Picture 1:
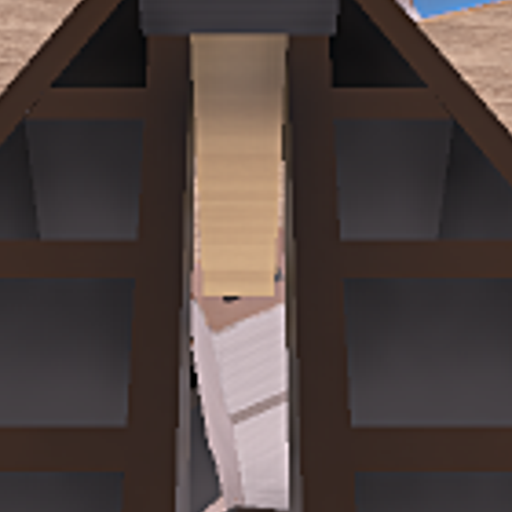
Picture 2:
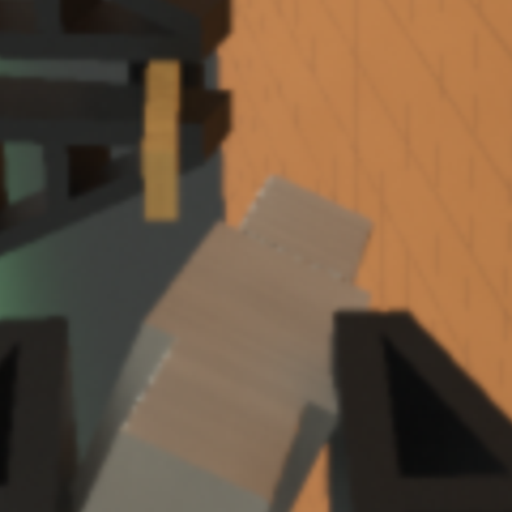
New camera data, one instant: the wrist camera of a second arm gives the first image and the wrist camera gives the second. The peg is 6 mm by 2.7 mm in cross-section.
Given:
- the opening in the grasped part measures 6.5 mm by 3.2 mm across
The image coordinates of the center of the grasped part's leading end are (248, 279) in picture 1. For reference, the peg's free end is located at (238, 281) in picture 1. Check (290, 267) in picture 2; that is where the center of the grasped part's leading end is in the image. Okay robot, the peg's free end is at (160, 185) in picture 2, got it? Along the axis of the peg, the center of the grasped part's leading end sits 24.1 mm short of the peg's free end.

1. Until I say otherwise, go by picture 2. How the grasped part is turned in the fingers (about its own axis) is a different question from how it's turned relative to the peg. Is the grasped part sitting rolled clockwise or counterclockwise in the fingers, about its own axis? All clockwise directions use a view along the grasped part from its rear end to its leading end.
clockwise
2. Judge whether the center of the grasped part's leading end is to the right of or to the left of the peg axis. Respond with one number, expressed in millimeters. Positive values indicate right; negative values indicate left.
10.0
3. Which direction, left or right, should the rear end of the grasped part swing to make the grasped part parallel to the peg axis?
right
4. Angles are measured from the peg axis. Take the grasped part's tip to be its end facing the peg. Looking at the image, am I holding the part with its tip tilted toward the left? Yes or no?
No
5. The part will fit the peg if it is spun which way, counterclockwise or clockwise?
counterclockwise
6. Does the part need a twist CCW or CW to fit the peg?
It needs a 25° twist CCW.
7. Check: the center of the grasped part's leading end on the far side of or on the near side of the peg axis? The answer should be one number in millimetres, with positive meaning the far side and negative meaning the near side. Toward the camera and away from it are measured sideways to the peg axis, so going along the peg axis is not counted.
-0.7
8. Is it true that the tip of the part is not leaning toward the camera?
Yes
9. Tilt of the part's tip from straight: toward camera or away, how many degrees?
Away, 5°
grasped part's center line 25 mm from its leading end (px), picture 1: (266, 397)
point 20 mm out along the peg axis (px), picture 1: (238, 360)
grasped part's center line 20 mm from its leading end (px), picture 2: (252, 346)
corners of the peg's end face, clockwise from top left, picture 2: (143, 151), (175, 150), (177, 218), (145, 219)
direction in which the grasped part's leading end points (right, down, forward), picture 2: [0.19, -0.39, 0.90]
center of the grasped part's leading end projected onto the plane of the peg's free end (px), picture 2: (277, 170)
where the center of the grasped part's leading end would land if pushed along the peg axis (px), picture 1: (250, 175)
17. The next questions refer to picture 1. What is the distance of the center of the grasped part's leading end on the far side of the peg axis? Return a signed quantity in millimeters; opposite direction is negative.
10.0
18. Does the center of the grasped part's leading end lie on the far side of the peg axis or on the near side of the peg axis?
far side
